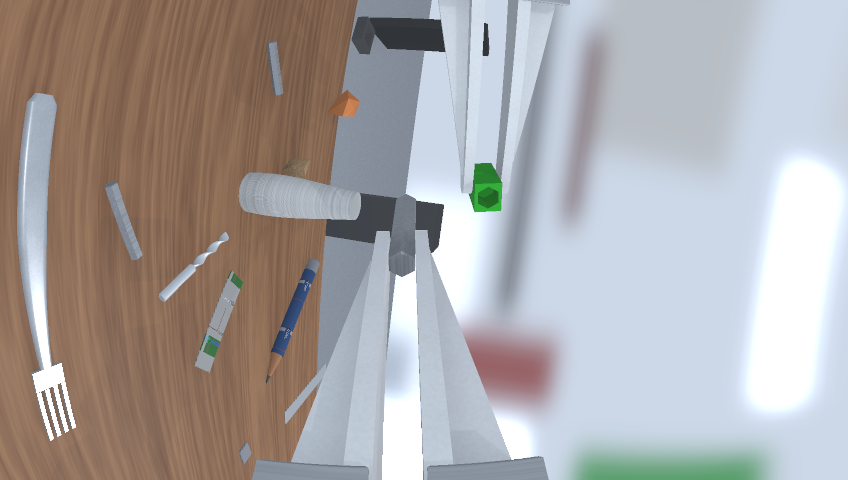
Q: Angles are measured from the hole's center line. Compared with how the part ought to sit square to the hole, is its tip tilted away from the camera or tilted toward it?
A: Away from the camera
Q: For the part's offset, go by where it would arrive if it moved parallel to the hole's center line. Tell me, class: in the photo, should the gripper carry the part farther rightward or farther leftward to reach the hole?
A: It should carry it farther rightward.
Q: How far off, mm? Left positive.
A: 30.6 mm
